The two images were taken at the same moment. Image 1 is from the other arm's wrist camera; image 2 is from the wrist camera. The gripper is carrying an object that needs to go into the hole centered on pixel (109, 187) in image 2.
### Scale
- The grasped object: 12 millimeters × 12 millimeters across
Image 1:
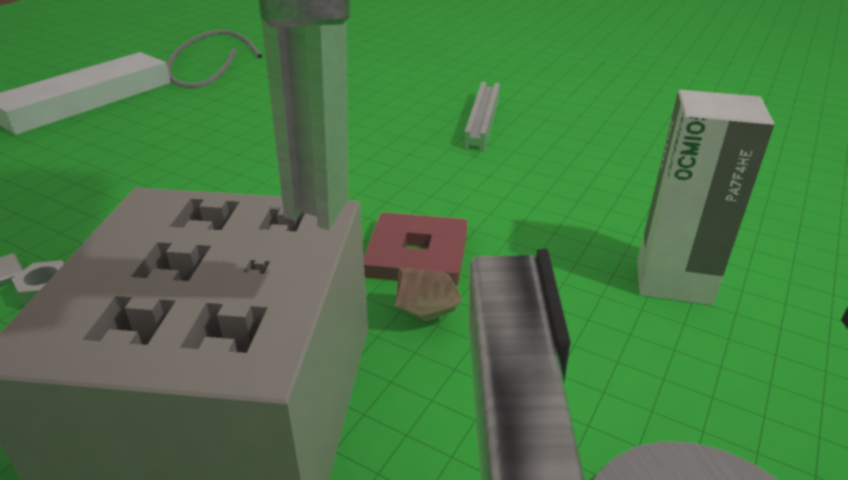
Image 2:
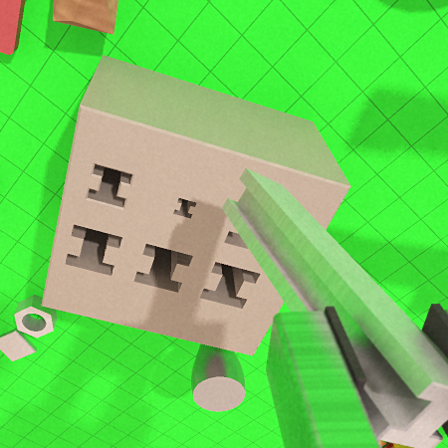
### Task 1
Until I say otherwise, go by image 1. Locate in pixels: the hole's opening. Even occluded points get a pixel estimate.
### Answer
(282, 218)
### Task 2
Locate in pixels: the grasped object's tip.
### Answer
(316, 208)
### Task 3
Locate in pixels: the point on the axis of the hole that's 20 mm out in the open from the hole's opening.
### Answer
(274, 164)
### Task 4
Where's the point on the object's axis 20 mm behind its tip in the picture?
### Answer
(313, 147)
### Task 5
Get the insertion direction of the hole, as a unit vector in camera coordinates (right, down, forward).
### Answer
[-0.01, 0.82, 0.57]
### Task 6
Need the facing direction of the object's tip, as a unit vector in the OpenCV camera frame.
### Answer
[-0.08, 0.67, 0.73]
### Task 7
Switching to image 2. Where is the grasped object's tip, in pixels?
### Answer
(251, 196)
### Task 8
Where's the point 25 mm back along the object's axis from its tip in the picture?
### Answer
(289, 243)
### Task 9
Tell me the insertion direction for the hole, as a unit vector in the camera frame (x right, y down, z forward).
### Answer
[0.03, -0.62, 0.78]
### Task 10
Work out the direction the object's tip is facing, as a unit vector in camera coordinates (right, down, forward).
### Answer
[-0.20, -0.58, 0.79]
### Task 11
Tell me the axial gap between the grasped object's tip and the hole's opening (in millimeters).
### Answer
28.5 mm
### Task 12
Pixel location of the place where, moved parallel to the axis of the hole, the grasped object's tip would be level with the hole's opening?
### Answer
(241, 153)
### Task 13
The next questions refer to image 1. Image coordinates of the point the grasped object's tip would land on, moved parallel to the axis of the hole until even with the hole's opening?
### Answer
(326, 295)
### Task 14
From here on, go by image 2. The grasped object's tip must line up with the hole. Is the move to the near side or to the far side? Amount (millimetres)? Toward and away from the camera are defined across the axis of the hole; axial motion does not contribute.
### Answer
far side, 12.0 mm
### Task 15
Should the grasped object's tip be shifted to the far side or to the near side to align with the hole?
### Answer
far side
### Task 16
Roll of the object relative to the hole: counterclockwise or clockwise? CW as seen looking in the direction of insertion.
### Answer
clockwise
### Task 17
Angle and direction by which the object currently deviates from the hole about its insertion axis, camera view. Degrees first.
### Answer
11° clockwise
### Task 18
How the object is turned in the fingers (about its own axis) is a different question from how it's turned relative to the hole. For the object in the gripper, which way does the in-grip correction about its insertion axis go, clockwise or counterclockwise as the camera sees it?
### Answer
counterclockwise
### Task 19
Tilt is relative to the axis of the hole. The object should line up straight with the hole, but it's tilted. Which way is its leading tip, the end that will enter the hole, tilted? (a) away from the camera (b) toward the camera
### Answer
a
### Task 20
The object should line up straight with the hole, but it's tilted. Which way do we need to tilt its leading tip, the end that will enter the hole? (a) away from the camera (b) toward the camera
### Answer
b
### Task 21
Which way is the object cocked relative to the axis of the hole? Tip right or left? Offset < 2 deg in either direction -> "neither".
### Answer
left
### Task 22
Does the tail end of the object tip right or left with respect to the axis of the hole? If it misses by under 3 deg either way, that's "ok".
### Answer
right
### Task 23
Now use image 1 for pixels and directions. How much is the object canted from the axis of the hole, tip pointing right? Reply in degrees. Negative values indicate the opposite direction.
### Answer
-1
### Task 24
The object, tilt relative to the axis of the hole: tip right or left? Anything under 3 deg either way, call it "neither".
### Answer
neither
